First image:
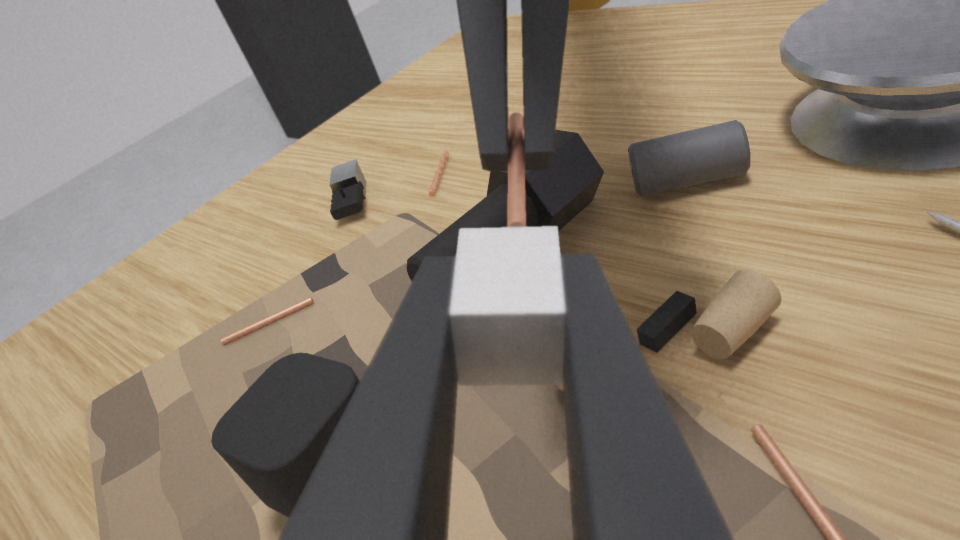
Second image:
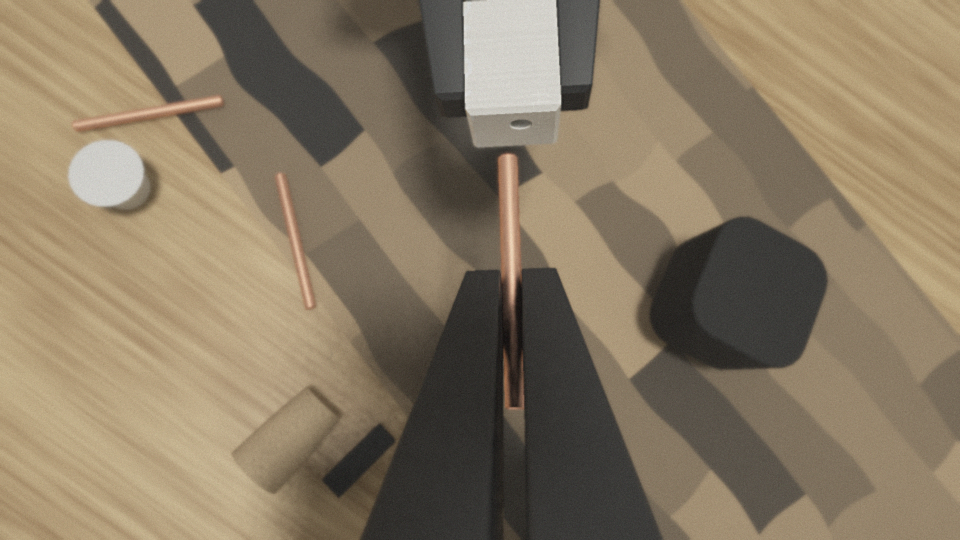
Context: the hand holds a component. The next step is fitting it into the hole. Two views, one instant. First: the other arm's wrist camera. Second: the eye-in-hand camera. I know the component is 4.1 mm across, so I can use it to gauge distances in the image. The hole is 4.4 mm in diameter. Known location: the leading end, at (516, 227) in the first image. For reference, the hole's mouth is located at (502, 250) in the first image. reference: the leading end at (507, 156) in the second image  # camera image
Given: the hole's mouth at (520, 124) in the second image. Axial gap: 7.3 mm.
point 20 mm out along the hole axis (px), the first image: (503, 197)
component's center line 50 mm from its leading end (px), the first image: (516, 121)
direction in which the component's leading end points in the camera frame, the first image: [-0.04, 0.64, -0.77]
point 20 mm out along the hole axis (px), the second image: (524, 214)
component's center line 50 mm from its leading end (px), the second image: (515, 399)
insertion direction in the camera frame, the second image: [-0.02, -0.98, 0.20]
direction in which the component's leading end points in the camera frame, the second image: [-0.02, -0.98, 0.20]
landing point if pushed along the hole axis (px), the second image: (506, 124)
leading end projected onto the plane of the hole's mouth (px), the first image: (516, 248)
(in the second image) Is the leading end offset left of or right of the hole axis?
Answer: left
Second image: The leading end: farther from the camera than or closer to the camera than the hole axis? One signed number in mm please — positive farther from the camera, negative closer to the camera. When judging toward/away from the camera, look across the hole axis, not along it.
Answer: -0.3
